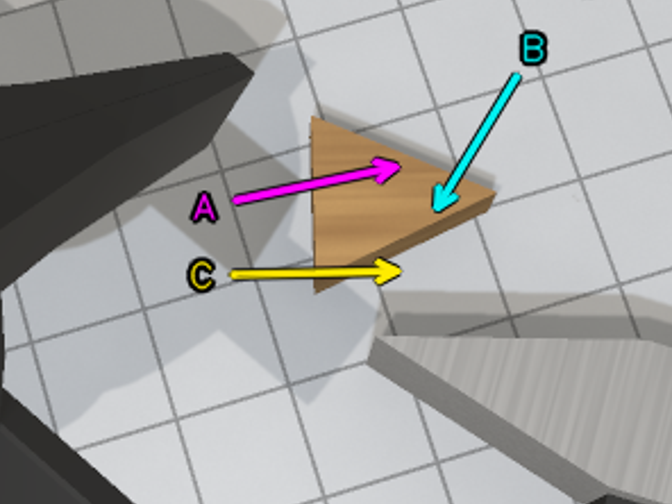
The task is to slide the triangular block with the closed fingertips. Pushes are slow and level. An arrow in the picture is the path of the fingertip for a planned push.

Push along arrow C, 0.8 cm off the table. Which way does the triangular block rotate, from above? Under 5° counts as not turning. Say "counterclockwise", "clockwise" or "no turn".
counterclockwise
